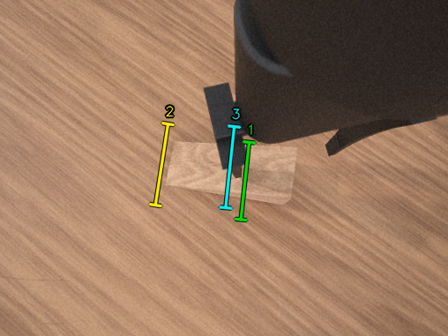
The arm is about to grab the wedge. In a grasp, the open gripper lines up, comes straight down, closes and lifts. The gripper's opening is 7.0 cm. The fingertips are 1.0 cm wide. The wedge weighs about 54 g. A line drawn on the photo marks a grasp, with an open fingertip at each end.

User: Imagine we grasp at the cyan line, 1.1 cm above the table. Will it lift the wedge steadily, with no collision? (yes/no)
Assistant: yes
